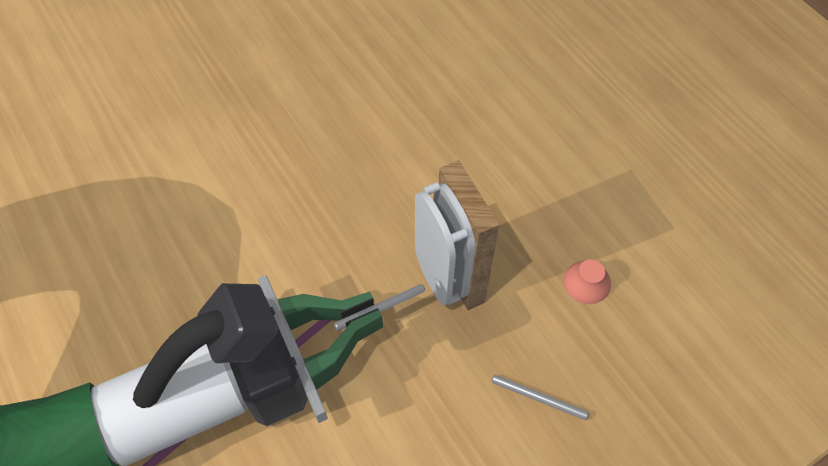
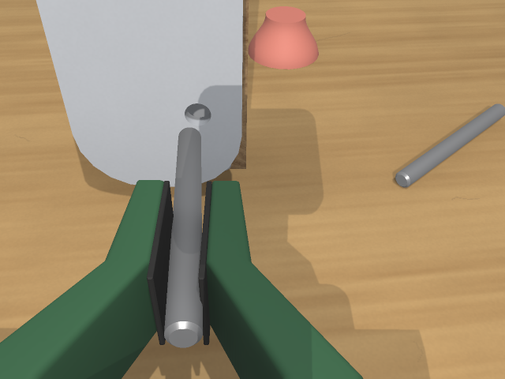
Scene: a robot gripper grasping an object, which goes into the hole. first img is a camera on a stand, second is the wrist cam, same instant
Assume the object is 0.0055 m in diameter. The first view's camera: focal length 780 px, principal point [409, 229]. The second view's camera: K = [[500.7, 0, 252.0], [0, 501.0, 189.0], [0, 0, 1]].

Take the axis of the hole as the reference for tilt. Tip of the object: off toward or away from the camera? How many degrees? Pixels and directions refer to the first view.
Away, 9.7°
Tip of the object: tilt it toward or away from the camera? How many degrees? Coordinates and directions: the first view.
Toward, 9.7°
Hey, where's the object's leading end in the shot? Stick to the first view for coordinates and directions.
[423, 287]
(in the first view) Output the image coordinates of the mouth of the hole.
[438, 283]
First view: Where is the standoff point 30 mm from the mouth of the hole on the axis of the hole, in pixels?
[394, 302]
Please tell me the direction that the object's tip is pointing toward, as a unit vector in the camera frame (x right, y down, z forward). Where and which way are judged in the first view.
[0.86, -0.36, 0.37]
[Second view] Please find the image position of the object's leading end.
[189, 136]
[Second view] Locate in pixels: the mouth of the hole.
[197, 114]
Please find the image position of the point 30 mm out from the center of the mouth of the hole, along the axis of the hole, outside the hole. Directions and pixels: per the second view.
[187, 193]
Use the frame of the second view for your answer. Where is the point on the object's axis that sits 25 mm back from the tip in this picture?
[188, 193]
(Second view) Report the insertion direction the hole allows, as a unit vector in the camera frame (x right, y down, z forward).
[-0.01, -0.67, 0.74]
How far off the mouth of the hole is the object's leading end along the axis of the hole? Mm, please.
9.8 mm
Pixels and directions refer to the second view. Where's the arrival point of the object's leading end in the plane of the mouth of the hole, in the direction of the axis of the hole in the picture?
[192, 113]
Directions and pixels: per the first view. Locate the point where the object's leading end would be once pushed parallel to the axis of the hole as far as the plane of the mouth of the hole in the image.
[437, 281]
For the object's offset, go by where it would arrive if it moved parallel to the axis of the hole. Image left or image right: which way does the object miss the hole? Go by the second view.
Image left
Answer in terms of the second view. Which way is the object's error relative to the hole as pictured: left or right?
Left
